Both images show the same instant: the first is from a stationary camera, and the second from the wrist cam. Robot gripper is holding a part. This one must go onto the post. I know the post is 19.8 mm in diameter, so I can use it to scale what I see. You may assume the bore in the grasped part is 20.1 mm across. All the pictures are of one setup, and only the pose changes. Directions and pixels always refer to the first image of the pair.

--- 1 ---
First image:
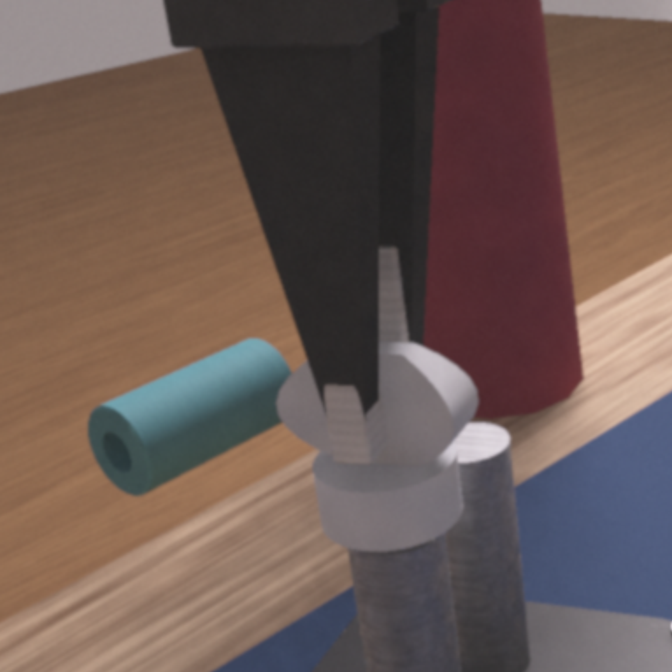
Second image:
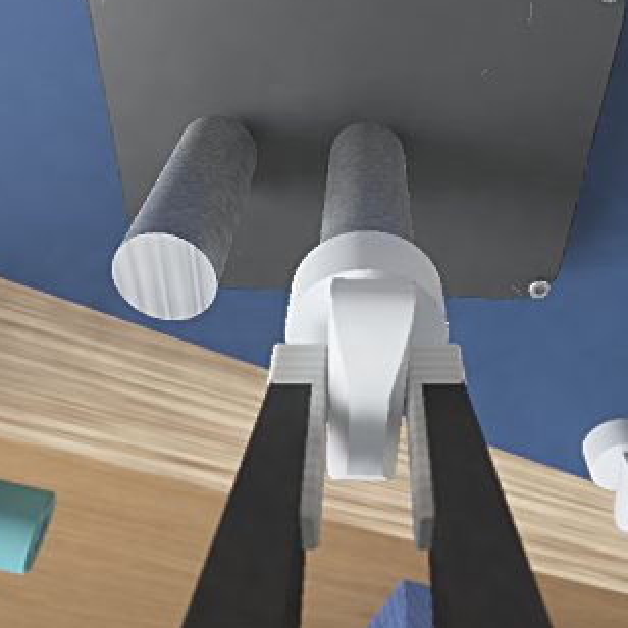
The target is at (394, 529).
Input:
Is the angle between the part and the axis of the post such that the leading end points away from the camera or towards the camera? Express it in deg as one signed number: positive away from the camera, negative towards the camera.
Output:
0
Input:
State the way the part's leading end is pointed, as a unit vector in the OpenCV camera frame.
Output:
[0.06, 0.91, 0.41]

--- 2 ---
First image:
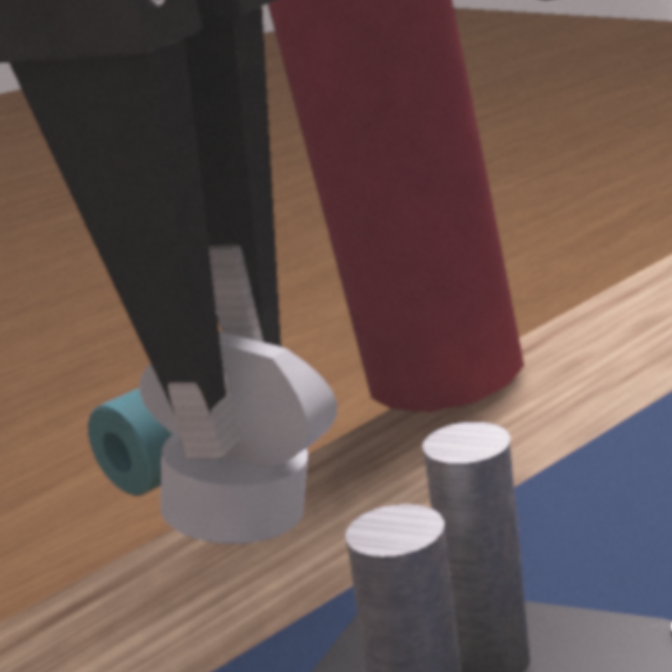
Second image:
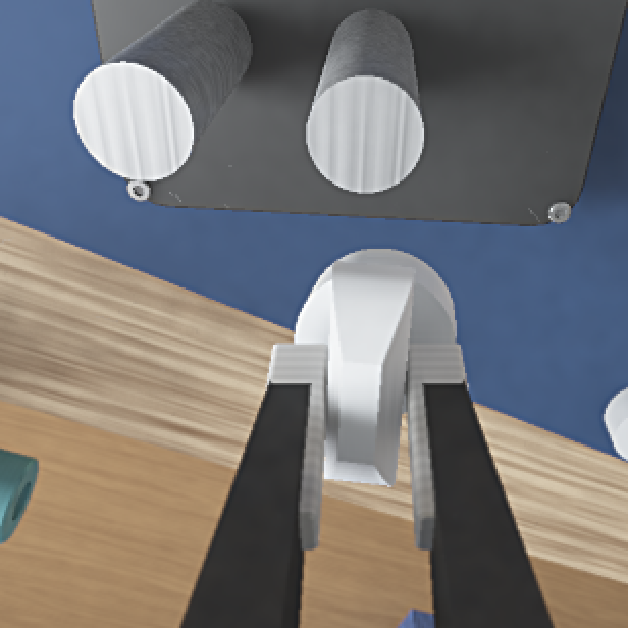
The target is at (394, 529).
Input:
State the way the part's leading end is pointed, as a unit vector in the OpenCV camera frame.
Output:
[-0.15, 0.92, 0.37]

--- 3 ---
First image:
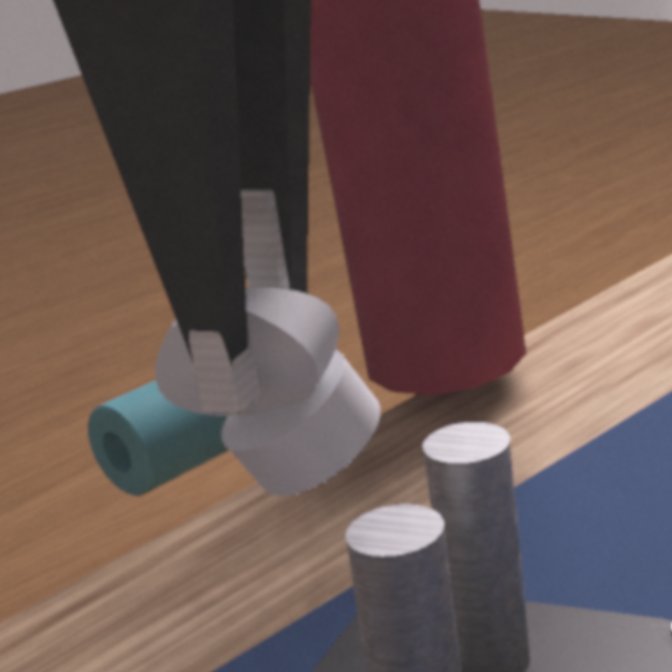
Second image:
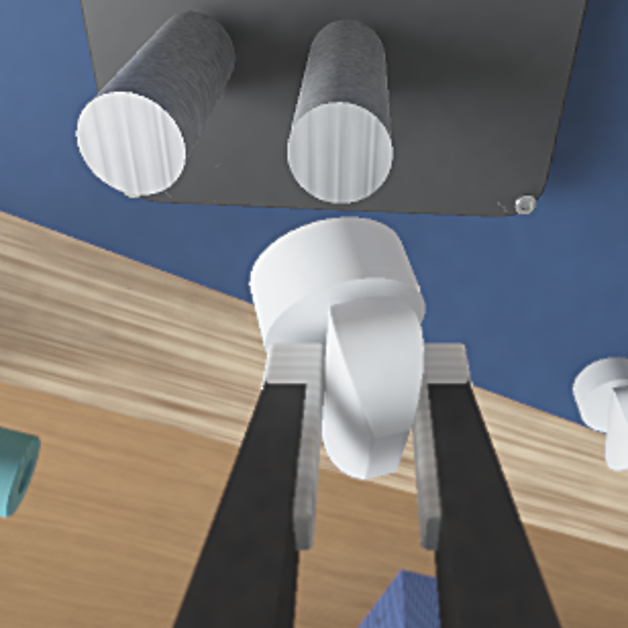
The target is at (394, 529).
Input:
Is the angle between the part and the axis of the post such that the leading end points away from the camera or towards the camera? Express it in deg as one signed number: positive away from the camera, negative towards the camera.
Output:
5
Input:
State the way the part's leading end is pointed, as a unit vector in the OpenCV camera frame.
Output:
[0.46, 0.72, 0.52]

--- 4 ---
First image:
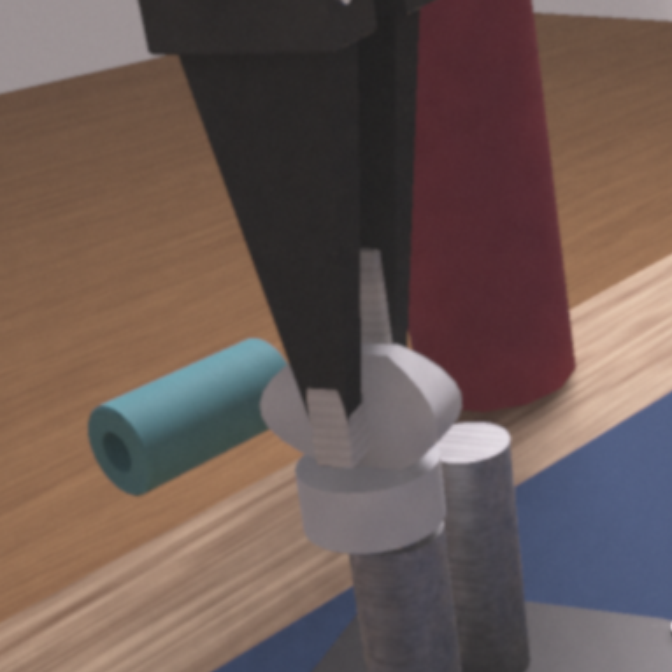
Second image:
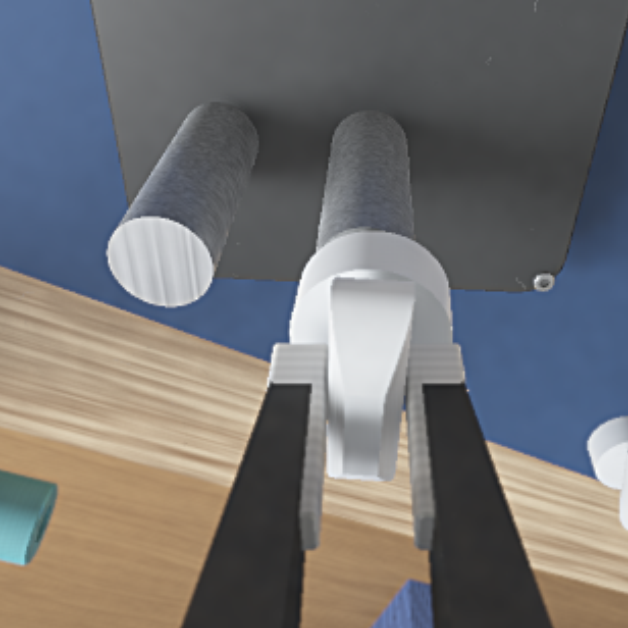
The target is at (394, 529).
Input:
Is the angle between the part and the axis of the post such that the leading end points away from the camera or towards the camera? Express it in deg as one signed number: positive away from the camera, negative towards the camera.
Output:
-2
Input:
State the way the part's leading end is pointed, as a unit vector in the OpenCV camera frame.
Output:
[0.05, 0.93, 0.37]

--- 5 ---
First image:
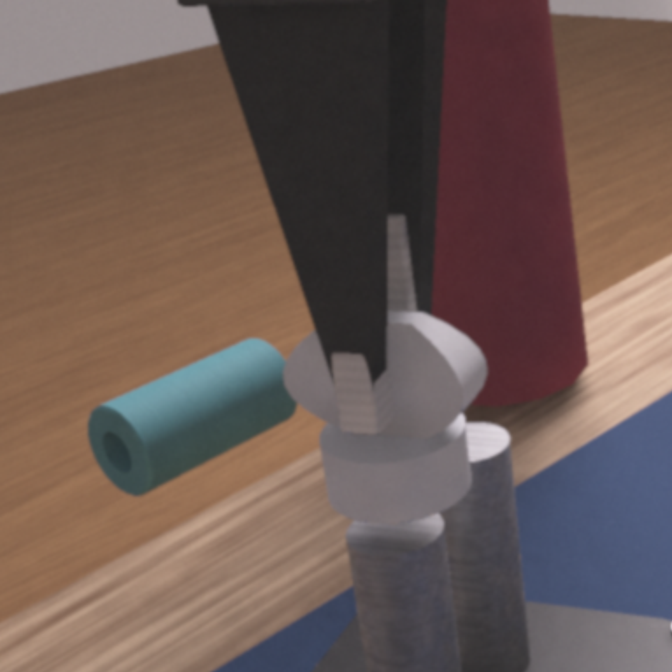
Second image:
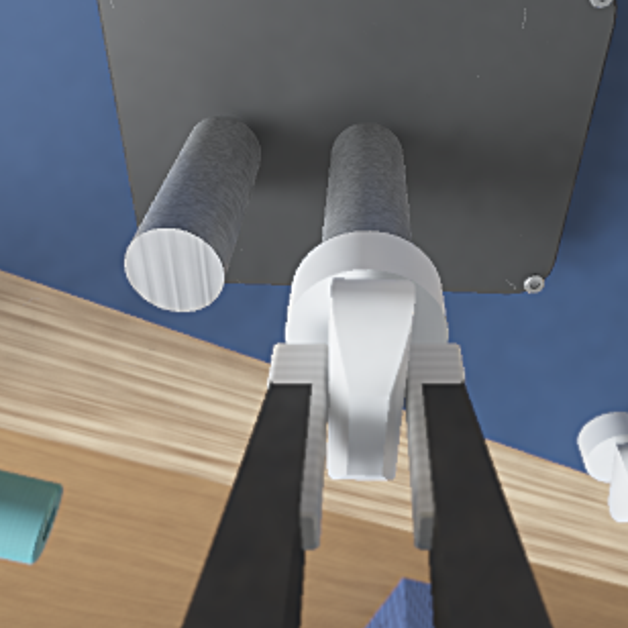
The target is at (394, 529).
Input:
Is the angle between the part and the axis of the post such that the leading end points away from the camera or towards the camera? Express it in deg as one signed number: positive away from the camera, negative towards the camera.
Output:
0
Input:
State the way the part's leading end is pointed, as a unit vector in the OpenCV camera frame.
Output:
[0.06, 0.91, 0.41]

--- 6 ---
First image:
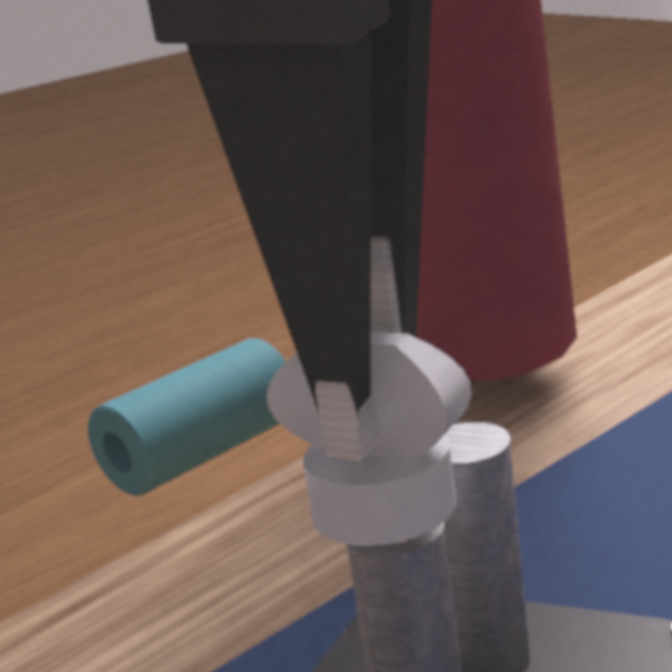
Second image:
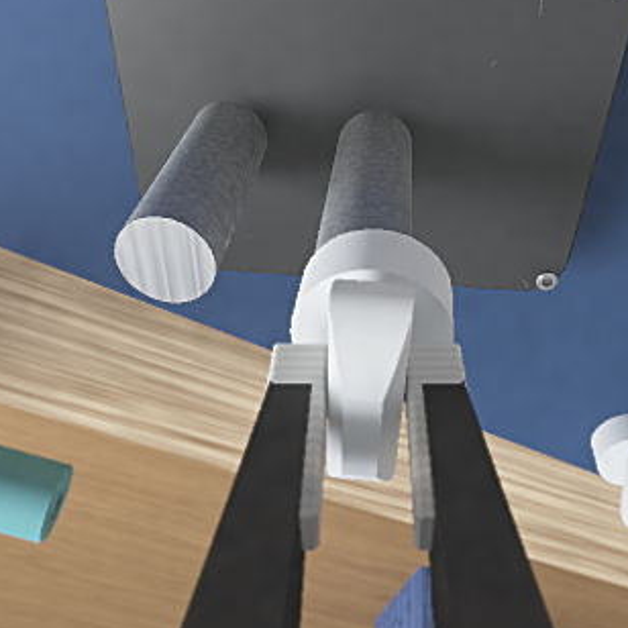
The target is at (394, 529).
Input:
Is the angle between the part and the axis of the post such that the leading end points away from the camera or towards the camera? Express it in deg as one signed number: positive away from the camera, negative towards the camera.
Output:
-1
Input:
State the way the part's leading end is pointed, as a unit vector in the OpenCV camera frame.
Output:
[0.06, 0.92, 0.39]
